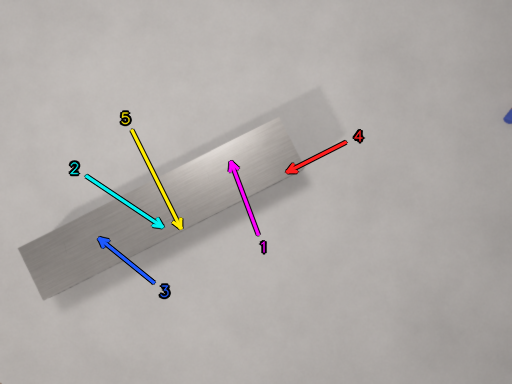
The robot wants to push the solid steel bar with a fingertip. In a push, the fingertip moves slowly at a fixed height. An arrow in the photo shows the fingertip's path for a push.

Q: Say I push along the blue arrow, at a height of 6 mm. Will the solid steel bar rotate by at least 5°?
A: Yes
